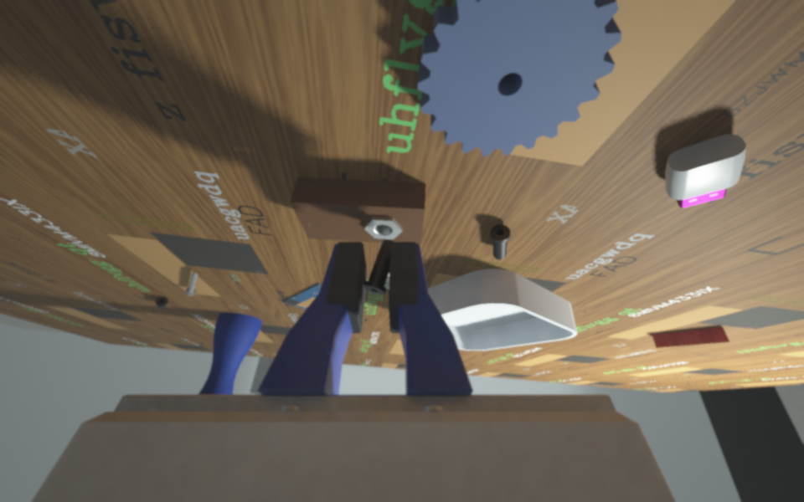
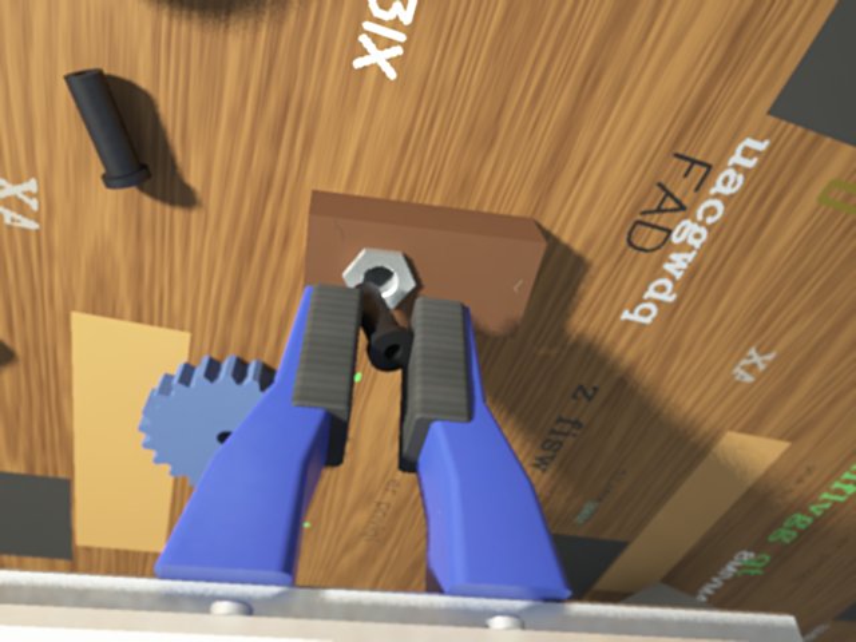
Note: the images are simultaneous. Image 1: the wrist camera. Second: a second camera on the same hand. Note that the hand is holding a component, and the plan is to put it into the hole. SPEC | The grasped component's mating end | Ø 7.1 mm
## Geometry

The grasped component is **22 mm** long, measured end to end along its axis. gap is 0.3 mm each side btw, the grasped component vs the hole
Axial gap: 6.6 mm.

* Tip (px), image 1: [390, 243]
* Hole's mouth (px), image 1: [383, 230]
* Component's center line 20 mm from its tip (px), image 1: [375, 286]
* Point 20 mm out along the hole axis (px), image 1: [378, 271]
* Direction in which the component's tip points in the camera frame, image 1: [0.29, -0.88, 0.39]
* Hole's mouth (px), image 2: [379, 281]
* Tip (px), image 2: [364, 296]
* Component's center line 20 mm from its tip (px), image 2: [390, 346]
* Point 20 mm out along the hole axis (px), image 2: [383, 333]
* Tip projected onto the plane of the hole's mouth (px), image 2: [364, 280]
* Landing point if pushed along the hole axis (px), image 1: [391, 230]
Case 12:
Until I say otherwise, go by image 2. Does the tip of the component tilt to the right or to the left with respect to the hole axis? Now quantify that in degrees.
Left, 14°
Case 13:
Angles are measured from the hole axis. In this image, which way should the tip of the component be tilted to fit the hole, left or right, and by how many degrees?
Right, 14 degrees
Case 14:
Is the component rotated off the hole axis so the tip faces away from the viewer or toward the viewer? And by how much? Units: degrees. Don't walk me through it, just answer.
Away, 2°
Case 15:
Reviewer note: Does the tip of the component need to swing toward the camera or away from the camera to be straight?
The tip needs to swing 2° toward the camera.
